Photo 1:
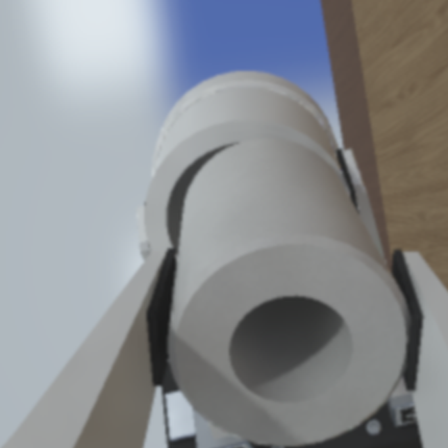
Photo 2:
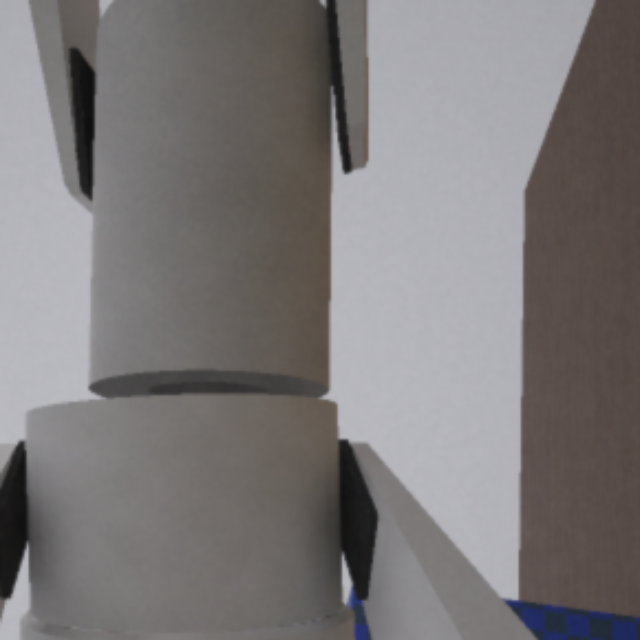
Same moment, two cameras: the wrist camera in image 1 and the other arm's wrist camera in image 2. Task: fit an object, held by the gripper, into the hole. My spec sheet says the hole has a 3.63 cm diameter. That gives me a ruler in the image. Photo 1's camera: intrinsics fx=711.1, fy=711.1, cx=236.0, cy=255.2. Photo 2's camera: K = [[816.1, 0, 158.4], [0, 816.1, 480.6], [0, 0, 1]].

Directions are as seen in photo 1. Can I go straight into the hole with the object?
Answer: No. Tilt the object's tail end 2° left and 3° away from the camera, pivoting on its tip. Move the object 4 mm left and 2 mm away from the camera. Then guide it straight in.

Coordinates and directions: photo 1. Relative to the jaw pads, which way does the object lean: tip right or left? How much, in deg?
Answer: Left, 5°
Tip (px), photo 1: x=265, y=219
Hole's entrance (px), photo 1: x=248, y=221
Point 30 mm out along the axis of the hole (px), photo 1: x=249, y=286
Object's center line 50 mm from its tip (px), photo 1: x=287, y=334
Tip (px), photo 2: x=207, y=391
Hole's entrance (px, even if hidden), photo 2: x=180, y=411
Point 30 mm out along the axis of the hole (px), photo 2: x=175, y=212
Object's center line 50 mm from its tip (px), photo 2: x=213, y=67
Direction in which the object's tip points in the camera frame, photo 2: [-0.02, 1.00, -0.05]
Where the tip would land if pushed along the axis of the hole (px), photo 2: x=208, y=411
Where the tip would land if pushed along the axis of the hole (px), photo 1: x=265, y=214
